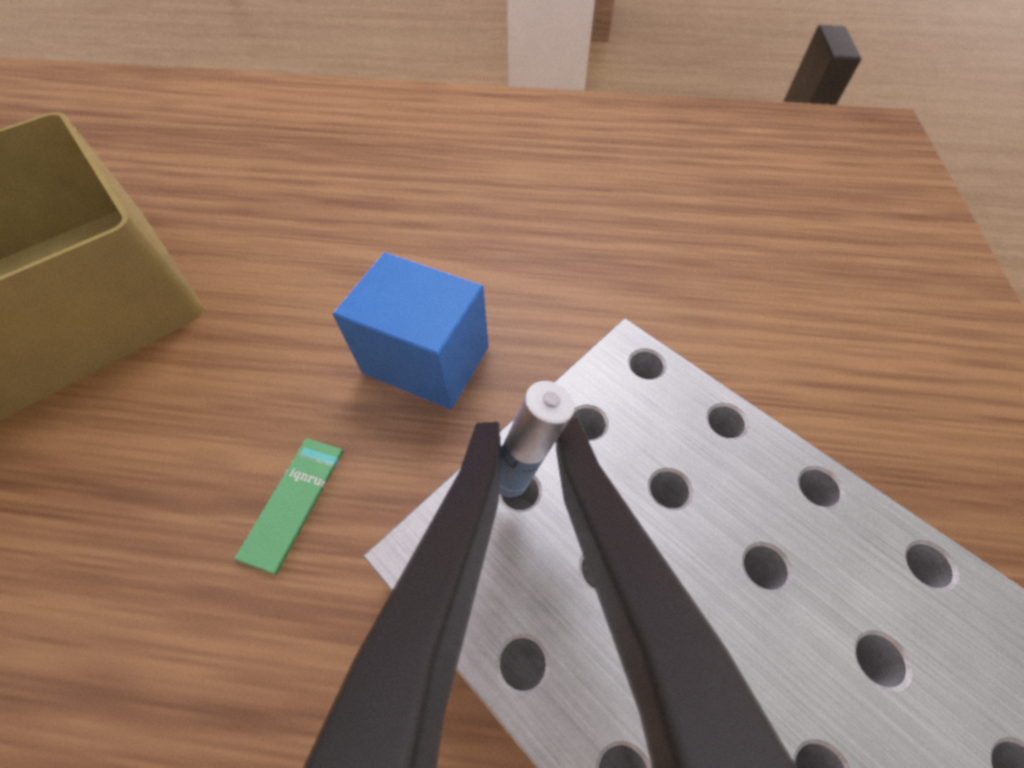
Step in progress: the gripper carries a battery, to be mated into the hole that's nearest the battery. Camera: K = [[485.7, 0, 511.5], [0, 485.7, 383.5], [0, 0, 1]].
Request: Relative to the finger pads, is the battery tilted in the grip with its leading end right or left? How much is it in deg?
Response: left, 17 deg
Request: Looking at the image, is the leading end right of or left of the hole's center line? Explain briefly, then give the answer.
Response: Leading end at (508, 479), hole at (519, 490)
Gap along the axis ≈ 19.2 mm
Pushed straight in, it lands at (509, 496)
Its miss has a component of 10.6 px left
Scale that way ≈ 2.54 px/mm
Offset = 10.6 / 2.54 = 4.2 mm
Final answer: left
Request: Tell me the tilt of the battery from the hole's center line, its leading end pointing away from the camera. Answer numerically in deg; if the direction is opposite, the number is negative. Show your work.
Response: Leading end at (508, 479)
50 mm back along its center line: (550, 400)
If it were straight, that would be at (505, 412)
The difference has a component of 14.5 px away from the camera
At about 3.18 px/mm, that's 14.5 / 3.18 = 4.6 mm
Its top leans asin(4.6 / 50) = 5° that way, so its leading end points toward the camera
Final answer: -5
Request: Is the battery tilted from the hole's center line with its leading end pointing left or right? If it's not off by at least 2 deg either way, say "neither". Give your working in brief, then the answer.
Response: Leading end at (508, 479)
50 mm back along its center line: (550, 400)
If it were straight, that would be at (505, 412)
The difference has a component of 45.6 px right
At about 3.63 px/mm, that's 45.6 / 3.63 = 12.6 mm
Its top leans asin(12.6 / 50) = 15° that way, so its leading end points left
Final answer: left
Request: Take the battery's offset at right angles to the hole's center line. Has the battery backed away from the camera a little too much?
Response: No
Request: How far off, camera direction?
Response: 2.6 mm too close to the camera.
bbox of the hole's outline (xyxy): [500, 471, 539, 509]
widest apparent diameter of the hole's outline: 39 px
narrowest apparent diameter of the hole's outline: 37 px
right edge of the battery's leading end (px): (527, 481)
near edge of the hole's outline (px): (520, 509)
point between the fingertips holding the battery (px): (528, 438)
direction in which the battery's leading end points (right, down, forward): [-0.24, 0.59, 0.77]
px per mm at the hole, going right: 2.5
